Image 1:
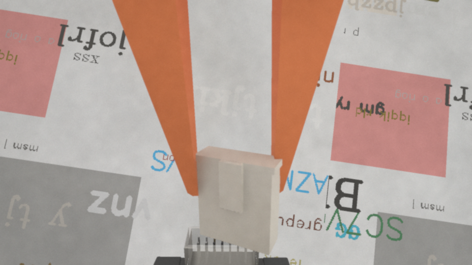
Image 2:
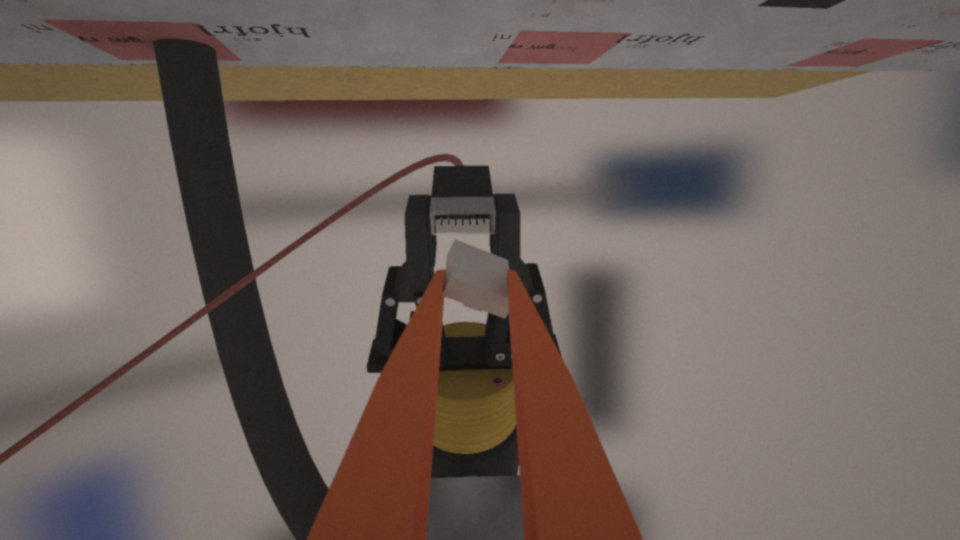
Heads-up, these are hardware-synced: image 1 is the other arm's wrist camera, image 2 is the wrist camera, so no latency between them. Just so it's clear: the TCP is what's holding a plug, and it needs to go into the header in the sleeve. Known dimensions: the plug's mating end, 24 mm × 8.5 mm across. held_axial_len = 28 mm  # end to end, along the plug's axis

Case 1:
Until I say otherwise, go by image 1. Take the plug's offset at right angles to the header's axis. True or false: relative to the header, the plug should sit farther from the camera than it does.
True

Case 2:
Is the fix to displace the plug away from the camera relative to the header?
Yes

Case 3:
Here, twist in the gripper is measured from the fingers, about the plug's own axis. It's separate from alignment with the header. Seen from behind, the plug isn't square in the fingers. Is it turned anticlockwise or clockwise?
clockwise

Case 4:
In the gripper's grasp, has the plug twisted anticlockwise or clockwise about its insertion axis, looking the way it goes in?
Clockwise

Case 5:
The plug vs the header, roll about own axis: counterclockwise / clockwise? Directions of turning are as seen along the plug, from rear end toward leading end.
clockwise

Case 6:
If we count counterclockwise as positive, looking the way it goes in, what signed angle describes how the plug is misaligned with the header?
-25°

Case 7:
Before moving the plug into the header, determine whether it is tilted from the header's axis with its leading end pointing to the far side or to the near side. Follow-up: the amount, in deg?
5° to the near side

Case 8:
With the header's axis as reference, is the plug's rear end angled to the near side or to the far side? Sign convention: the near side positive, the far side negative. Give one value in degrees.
-5

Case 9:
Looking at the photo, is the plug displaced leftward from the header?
No
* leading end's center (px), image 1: (238, 237)
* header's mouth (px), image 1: (222, 236)
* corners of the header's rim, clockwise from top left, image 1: (191, 228), (253, 228), (255, 245), (188, 244)
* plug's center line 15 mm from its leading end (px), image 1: (238, 196)
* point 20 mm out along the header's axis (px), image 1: (221, 190)
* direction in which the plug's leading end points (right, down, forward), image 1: [0.01, 0.96, 0.27]
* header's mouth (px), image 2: (462, 223)
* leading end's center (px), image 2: (477, 257)
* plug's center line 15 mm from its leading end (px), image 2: (478, 277)
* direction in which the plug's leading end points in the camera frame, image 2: [-0.03, -0.54, 0.84]
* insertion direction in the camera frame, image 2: [-0.04, -0.61, 0.79]
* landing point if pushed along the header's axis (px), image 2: (476, 244)
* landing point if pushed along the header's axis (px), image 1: (237, 259)
